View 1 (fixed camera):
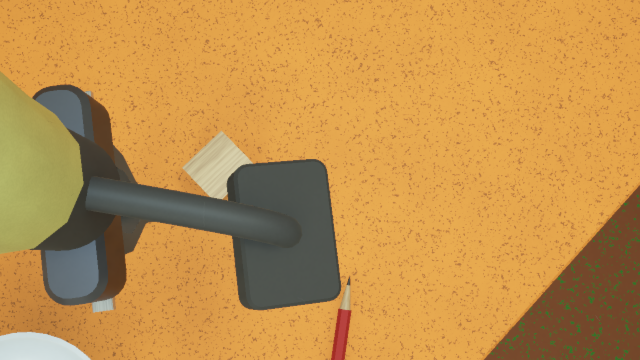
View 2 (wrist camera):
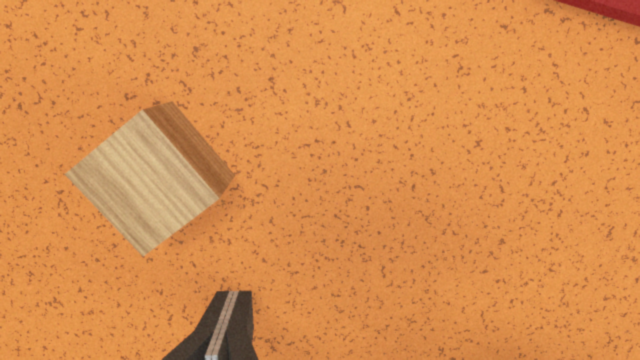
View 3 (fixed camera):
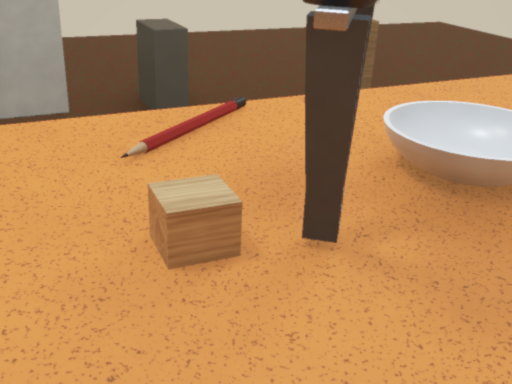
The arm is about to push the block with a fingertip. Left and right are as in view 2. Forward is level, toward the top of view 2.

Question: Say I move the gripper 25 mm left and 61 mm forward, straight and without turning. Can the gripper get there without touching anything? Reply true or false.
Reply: false

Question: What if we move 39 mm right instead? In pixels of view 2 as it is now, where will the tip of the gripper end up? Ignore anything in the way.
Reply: (336, 309)

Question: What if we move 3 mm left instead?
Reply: (228, 309)
